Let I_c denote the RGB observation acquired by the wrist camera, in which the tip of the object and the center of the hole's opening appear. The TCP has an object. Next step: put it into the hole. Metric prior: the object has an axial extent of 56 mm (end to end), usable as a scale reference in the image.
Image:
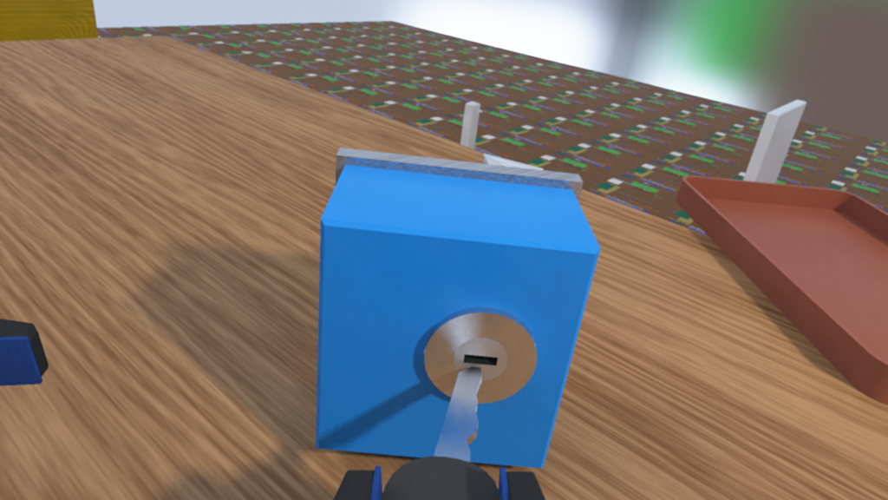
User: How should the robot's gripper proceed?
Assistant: Swing the object's rear end 11 deg to the right, pivoting on its leading end. Twist it 6 deg clockwise, as seen from its rear end. Shift the object 1.3 mm to the right and 2.2 mm nearer to the camera. Then slide it straight in.
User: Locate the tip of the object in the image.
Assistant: (476, 370)
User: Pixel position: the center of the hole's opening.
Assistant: (480, 359)
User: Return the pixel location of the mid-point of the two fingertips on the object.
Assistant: (440, 489)
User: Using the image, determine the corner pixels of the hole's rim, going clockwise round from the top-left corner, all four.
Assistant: (464, 354), (497, 357), (496, 365), (463, 362)
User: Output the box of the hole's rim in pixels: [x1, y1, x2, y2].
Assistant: [463, 354, 497, 365]
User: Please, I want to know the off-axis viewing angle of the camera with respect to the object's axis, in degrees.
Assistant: 39 deg
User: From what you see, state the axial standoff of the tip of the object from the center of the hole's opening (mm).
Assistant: 1.4 mm
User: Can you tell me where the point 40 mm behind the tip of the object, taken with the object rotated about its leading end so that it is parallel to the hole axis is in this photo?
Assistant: (484, 496)
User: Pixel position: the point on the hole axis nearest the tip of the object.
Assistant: (480, 363)
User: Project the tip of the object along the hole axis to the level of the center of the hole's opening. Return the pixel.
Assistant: (476, 366)
